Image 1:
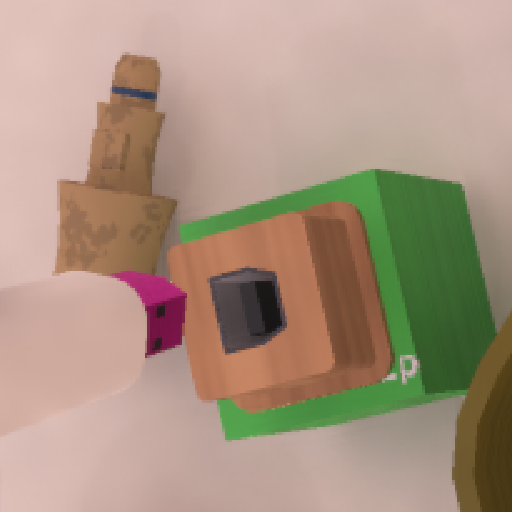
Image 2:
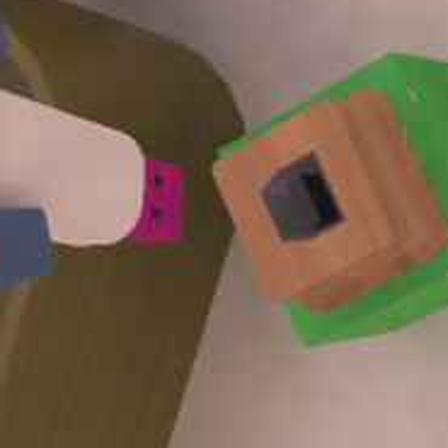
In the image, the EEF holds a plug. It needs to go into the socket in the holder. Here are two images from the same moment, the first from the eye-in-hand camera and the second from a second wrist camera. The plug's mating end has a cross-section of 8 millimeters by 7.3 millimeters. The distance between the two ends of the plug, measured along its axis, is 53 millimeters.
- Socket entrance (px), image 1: (248, 307)
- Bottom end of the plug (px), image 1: (155, 312)
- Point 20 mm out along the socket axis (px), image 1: (170, 308)
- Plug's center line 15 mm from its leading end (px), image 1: (81, 336)
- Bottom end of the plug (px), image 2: (154, 206)
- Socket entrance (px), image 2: (300, 201)
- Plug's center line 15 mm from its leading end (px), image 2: (80, 184)
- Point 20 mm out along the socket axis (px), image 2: (226, 202)
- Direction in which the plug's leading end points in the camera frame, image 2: [0.44, 0.19, 0.88]
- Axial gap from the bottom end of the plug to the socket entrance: 30 mm
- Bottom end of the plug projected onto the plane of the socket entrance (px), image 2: (273, 204)
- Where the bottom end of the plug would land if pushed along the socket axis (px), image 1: (276, 311)
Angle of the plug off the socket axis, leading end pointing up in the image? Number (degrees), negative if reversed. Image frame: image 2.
-9
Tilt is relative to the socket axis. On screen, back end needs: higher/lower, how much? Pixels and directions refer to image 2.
Lower, 9°
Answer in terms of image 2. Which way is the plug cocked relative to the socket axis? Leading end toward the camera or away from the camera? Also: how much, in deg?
Toward, 1°
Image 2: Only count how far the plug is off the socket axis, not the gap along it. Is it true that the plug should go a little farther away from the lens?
No
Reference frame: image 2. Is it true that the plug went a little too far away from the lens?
Yes
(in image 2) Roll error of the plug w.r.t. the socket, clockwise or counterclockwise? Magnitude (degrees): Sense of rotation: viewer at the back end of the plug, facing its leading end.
Clockwise, 25°
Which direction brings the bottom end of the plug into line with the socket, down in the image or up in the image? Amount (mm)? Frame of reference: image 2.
0 mm
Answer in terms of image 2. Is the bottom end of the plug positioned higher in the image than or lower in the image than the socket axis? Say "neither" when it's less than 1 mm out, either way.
neither
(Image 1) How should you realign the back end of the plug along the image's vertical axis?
Tilt it up
